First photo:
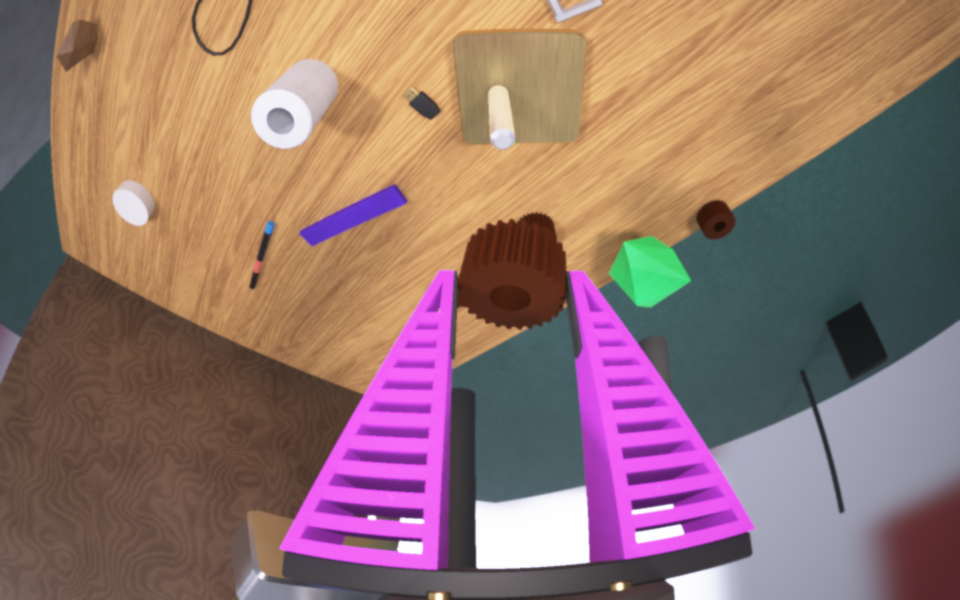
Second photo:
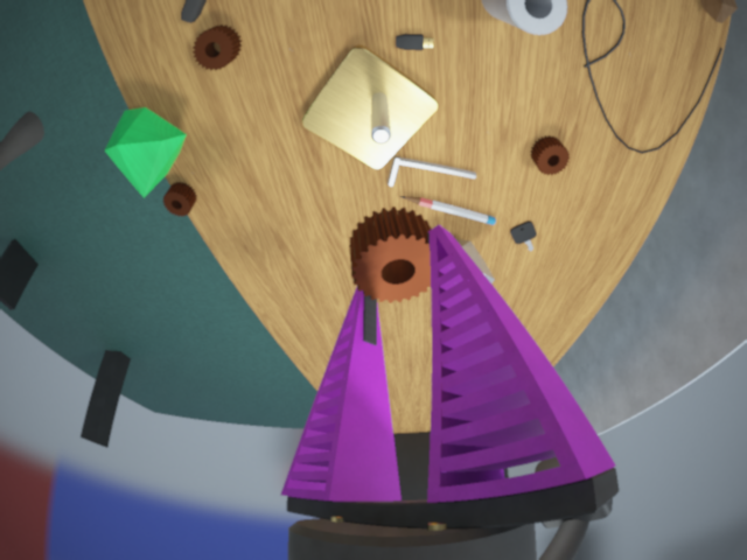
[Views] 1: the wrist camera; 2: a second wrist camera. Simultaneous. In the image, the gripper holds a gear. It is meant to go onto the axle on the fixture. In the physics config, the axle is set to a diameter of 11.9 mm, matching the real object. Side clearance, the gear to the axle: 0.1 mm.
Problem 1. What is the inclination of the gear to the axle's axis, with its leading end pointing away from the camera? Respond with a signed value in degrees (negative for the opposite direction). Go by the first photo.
1
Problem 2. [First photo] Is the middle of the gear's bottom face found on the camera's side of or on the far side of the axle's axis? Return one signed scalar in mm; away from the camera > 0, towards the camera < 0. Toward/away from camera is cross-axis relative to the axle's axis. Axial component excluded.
-3.7
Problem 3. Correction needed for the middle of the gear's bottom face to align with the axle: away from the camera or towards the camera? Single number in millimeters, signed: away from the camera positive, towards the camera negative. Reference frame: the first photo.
3.7
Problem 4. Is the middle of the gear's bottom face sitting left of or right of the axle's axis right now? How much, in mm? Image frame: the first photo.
right, 1.0 mm
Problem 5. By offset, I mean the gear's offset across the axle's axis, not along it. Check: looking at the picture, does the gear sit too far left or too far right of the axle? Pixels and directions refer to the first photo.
Too far right
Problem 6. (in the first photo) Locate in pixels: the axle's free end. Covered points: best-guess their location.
(503, 141)
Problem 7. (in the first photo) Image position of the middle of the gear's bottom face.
(515, 257)
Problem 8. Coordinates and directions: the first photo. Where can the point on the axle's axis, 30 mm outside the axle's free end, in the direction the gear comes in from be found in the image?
(506, 176)
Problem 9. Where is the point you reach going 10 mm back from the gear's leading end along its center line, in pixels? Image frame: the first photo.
(512, 281)
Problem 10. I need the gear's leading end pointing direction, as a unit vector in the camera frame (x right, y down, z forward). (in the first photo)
[0.16, -0.78, 0.61]
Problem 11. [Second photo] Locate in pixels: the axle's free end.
(381, 136)
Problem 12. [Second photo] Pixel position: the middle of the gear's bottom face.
(391, 241)
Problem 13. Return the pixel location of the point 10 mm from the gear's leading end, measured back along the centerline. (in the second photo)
(395, 259)
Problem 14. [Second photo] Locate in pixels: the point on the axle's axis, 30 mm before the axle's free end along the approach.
(382, 164)
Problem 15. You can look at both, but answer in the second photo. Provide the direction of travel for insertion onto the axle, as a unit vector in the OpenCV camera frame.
[0.00, -0.79, 0.61]
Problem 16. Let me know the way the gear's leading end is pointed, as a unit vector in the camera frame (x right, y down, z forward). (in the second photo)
[-0.10, -0.71, 0.70]
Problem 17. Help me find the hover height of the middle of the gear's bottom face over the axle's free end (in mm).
81.0 mm
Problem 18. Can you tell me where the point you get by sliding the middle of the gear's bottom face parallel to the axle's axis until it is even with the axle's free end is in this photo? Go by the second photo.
(385, 140)
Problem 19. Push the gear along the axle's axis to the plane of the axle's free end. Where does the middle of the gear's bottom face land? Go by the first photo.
(504, 134)
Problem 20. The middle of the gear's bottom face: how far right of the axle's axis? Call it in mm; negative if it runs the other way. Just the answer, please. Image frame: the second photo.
2.4
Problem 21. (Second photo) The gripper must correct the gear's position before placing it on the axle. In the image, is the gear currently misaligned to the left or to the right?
To the right
